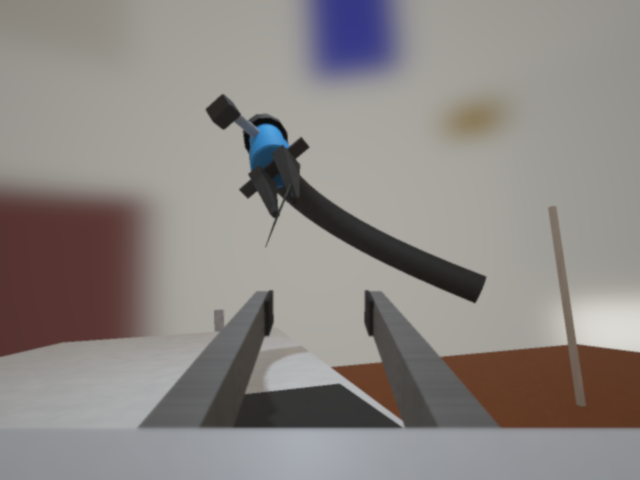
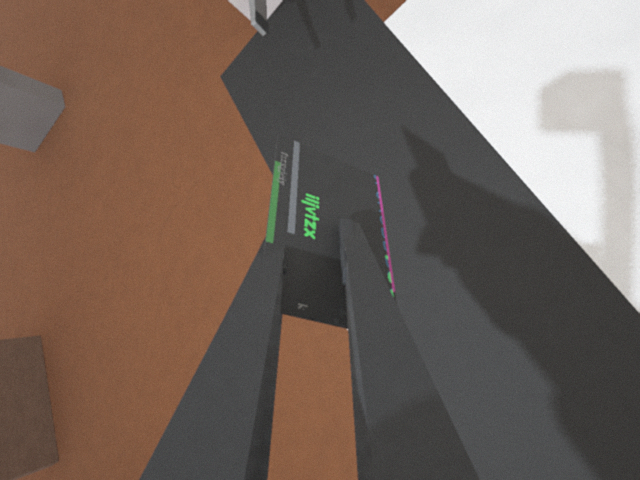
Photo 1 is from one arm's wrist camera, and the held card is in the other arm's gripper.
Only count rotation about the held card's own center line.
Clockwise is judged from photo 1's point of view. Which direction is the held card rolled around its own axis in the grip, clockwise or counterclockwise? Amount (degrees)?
counterclockwise, 28°
